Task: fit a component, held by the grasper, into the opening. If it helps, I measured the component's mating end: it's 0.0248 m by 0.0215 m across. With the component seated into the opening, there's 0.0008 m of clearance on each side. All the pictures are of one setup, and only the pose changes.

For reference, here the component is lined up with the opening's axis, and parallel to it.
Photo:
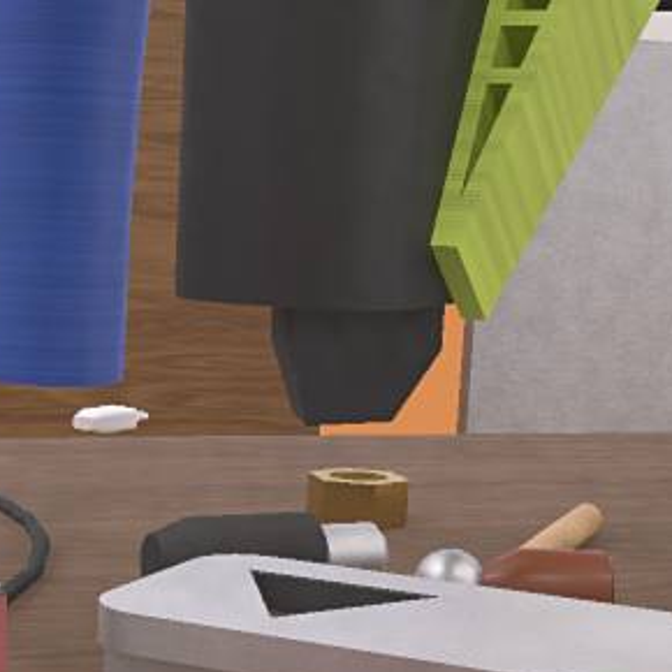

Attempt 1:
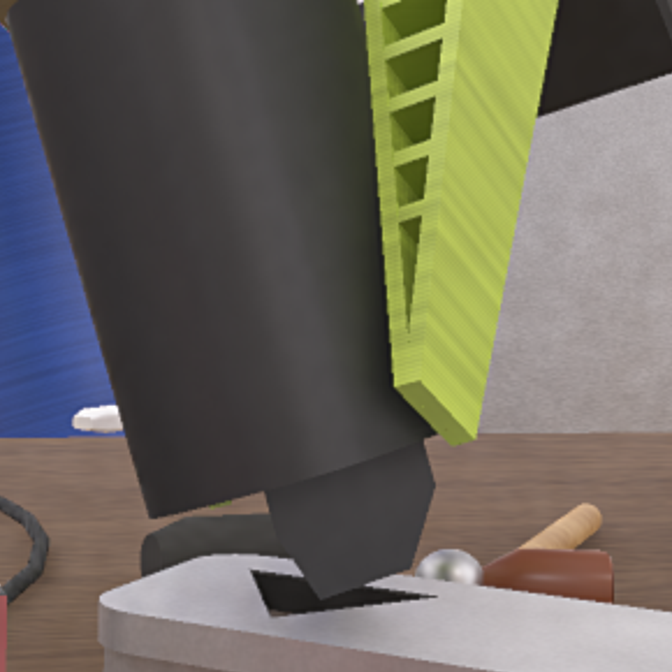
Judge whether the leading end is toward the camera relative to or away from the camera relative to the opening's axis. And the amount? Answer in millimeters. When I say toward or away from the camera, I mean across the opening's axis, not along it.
Toward, 4 mm

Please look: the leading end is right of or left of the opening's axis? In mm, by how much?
Right, 4 mm

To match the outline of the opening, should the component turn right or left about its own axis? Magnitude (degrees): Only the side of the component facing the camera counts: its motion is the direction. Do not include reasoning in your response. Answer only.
Right, 7°

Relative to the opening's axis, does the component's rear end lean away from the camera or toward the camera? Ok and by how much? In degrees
Away, 6°

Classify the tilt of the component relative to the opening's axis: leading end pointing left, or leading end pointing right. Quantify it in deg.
Right, 19°
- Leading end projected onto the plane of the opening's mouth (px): (349, 602)
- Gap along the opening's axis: 2 mm

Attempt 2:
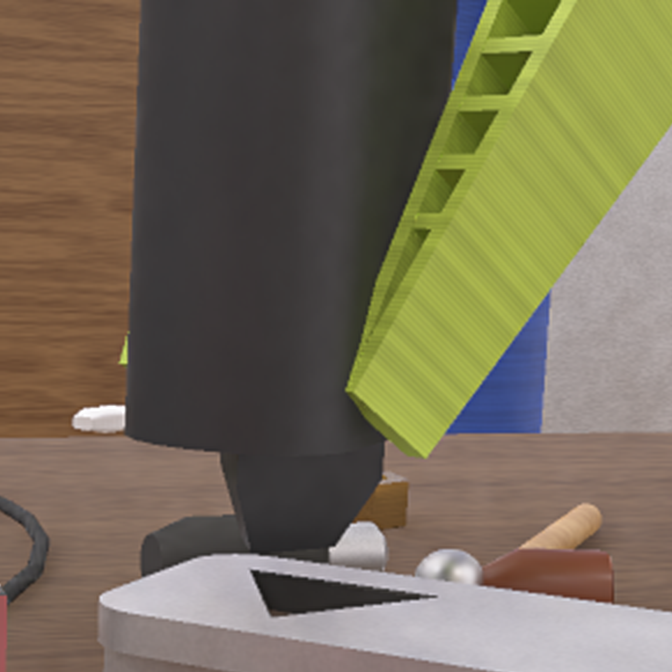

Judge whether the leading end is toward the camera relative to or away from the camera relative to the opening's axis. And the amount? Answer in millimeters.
Away, 6 mm

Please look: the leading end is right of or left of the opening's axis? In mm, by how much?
Left, 6 mm

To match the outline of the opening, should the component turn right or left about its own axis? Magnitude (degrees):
Left, 1°

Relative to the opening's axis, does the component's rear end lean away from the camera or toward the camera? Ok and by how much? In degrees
0°

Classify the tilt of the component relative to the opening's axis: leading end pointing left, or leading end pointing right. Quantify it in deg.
0°
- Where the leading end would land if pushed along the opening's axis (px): (273, 582)
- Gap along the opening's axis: 5 mm

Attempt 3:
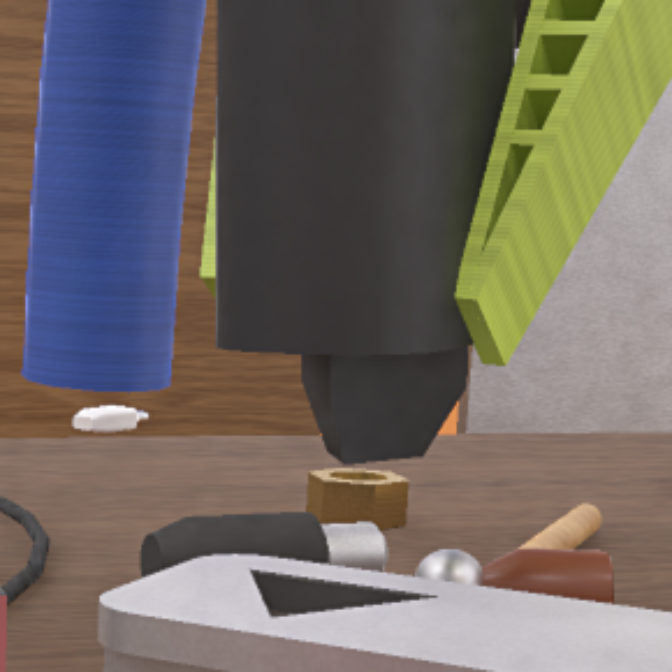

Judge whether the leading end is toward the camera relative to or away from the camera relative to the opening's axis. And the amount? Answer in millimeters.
Away, 12 mm

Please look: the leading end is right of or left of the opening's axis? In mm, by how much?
Right, 5 mm

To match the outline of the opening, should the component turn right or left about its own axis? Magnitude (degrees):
Left, 1°

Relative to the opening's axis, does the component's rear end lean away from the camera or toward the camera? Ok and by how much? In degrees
Away, 1°

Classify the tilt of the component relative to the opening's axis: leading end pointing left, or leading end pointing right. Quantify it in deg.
Right, 2°
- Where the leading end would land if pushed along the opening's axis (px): (357, 577)
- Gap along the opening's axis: 17 mm

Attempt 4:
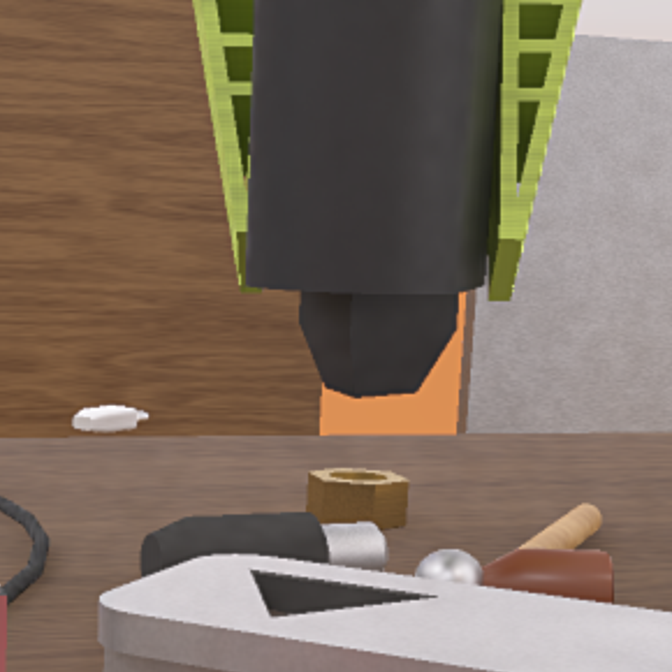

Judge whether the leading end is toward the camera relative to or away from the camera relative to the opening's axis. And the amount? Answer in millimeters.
Away, 35 mm

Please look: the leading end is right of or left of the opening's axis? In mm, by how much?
Right, 5 mm

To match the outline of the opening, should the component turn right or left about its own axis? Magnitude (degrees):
Left, 10°

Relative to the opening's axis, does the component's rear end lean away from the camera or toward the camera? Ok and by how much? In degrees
0°

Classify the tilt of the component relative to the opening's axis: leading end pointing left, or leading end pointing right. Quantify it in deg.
Right, 1°
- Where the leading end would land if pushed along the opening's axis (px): (356, 546)
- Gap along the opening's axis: 24 mm

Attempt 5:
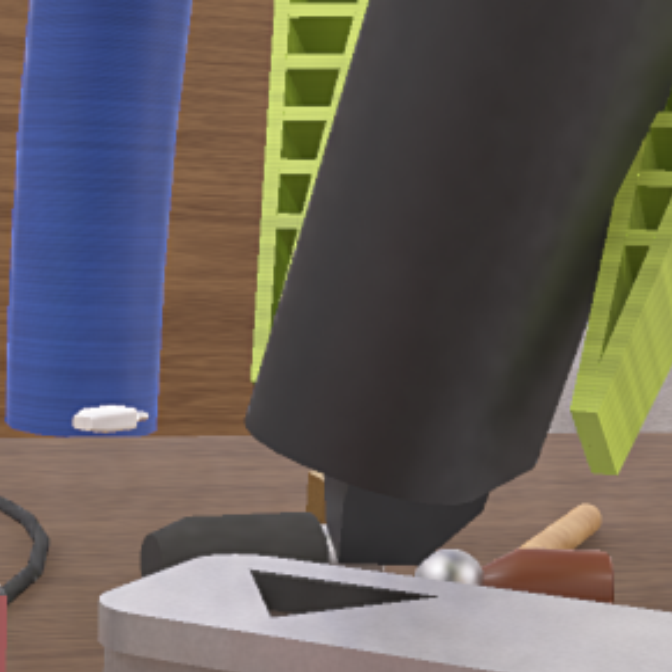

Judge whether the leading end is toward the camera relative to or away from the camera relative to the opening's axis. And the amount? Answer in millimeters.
Away, 3 mm

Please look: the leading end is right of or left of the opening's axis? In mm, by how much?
Right, 5 mm

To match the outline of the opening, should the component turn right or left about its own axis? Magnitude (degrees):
0°

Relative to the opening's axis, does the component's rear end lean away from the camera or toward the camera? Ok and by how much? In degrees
Toward, 7°

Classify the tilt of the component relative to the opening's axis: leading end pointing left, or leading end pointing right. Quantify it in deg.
Left, 14°
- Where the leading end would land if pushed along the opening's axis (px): (358, 591)
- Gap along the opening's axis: 6 mm

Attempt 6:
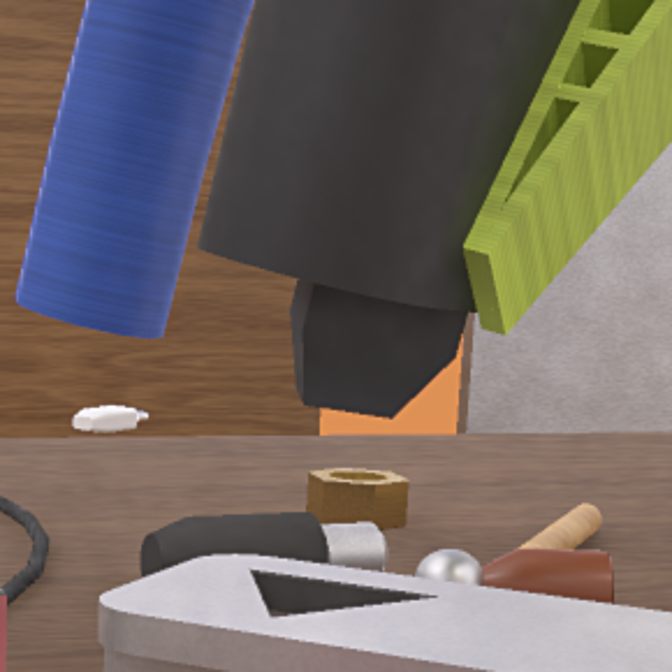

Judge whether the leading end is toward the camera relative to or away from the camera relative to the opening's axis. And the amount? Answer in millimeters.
Toward, 4 mm

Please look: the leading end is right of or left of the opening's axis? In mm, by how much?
0 mm

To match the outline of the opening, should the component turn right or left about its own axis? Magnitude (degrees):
Right, 3°

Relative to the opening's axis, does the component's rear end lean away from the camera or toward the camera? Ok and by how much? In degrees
0°

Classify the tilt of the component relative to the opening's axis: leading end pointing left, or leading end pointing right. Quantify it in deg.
Left, 11°
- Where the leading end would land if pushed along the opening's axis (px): (319, 599)
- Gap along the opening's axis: 26 mm

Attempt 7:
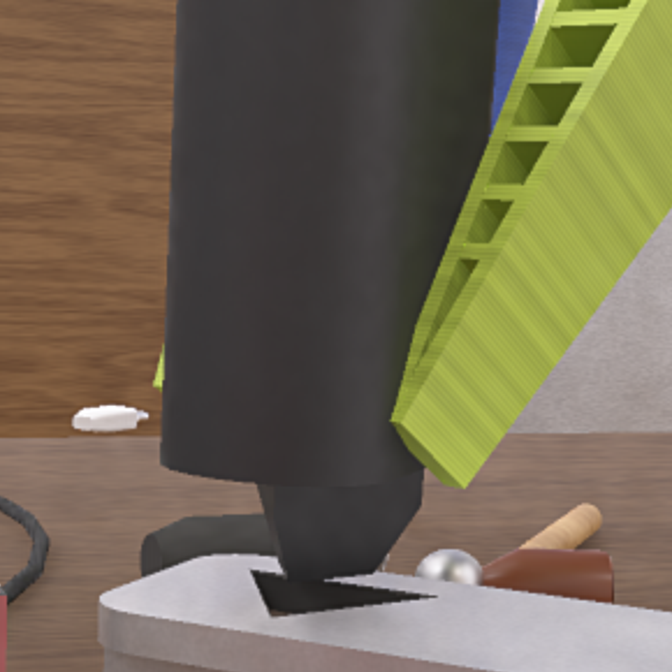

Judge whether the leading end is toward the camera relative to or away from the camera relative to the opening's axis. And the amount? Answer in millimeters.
Away, 2 mm

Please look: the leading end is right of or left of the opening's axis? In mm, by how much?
Left, 1 mm

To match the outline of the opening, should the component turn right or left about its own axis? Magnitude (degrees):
Right, 1°

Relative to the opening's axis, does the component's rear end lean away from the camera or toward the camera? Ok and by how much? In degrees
0°

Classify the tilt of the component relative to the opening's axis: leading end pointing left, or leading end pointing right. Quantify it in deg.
0°
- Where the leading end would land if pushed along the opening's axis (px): (312, 589)
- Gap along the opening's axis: 2 mm
